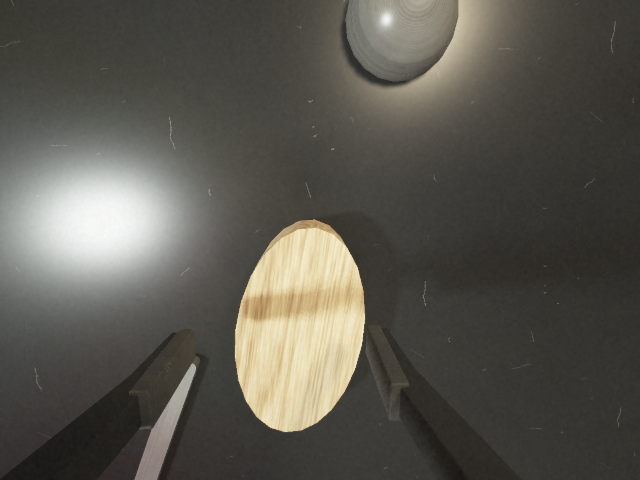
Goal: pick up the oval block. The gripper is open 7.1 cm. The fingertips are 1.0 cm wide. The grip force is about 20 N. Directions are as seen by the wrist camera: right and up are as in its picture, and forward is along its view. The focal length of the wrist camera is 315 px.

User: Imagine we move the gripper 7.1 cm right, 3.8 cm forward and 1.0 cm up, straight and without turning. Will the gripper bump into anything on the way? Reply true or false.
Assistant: true

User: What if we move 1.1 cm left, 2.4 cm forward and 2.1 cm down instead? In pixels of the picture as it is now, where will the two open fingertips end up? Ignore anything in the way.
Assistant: [192, 370] and [336, 366]
